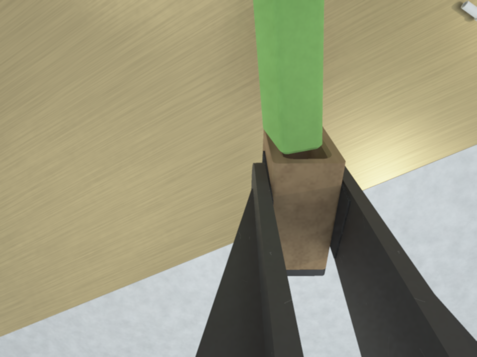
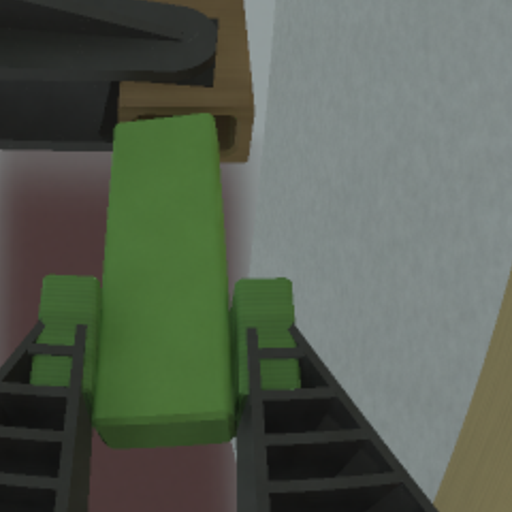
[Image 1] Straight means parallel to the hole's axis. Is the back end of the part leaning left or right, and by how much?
Left, 7°
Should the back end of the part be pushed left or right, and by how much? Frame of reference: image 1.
Right, 7°
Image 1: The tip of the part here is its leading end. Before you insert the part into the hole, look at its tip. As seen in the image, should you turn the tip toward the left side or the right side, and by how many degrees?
The left side, 7 degrees
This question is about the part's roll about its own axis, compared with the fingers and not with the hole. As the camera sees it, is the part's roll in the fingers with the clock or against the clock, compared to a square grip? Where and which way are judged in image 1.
against the clock
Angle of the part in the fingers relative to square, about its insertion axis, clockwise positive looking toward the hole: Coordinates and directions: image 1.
-9°
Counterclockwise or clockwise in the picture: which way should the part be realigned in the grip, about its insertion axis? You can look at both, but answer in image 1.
clockwise
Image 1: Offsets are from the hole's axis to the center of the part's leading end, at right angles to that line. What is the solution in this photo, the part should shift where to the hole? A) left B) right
B
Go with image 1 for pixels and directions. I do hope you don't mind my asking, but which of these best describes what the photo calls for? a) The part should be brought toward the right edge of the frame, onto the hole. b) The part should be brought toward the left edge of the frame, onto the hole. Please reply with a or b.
a
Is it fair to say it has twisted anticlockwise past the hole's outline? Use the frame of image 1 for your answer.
Yes
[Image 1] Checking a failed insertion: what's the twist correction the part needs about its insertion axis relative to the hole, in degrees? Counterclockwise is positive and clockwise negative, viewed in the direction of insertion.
-9°
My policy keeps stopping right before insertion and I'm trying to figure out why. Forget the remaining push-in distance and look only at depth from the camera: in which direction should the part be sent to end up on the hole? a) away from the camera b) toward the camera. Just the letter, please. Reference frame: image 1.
a
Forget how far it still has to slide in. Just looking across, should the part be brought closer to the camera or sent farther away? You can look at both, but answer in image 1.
farther away
